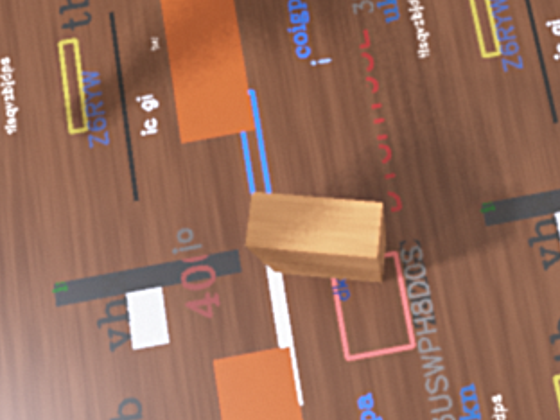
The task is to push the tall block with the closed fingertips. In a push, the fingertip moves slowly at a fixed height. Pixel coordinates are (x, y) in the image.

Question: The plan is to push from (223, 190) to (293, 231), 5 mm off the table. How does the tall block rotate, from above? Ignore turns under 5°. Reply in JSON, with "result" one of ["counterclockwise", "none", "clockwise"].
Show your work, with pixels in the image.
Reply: In the image, it goes mostly right.
The center of mass is at (323, 241). Projected to the push's height, it's at (329, 253).
The push's line passes through the center of mass.
Pushing right, through the center of mass, slides it with almost no turn.
Answer: {"result": "none"}
